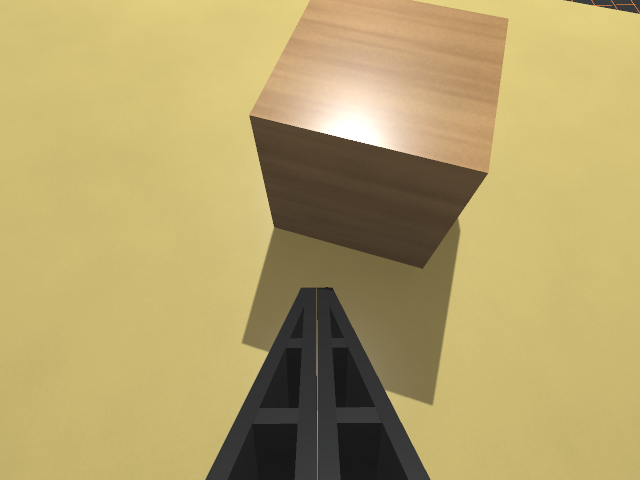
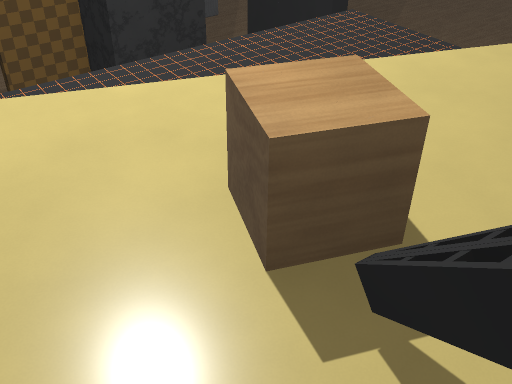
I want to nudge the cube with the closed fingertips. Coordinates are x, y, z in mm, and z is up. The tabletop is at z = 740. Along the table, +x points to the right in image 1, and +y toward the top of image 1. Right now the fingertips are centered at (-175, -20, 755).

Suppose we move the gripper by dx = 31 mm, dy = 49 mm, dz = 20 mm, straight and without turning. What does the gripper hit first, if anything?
The cube
